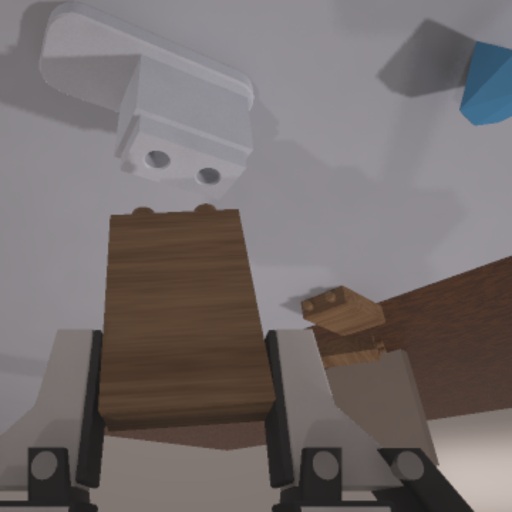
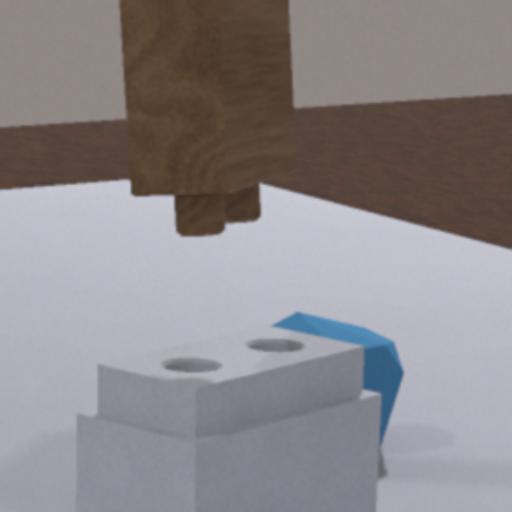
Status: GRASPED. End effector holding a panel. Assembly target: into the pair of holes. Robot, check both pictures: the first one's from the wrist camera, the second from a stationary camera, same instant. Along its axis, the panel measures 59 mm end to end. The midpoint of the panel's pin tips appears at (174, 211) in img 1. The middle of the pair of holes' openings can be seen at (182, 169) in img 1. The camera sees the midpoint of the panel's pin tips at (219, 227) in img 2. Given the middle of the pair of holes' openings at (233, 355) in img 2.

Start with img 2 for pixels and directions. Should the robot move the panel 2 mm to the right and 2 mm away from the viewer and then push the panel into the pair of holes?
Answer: No. Tilt the panel's tail end 5° to the right and 5° toward the viewer, pivoting on its tip. Twist it 25° clockwise, as seen from its tail end. Then make that move, and push it straight in.
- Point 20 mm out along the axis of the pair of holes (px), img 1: (182, 219)
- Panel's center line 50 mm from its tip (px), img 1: (185, 376)
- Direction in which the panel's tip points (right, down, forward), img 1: [-0.06, -0.78, 0.63]
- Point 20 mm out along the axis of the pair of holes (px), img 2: (237, 215)
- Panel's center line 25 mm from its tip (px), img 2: (210, 45)
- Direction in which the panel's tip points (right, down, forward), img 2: [0.05, 0.98, 0.20]
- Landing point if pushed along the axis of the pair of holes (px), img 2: (216, 357)
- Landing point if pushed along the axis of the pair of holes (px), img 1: (174, 165)
